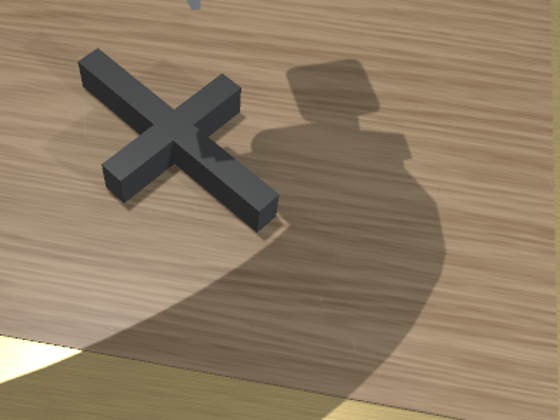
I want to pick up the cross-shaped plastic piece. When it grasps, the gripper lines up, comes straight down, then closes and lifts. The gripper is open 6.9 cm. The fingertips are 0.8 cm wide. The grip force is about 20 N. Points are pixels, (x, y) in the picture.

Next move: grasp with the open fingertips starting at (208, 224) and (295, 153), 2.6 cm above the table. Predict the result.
The fingers miss it, and close on air.
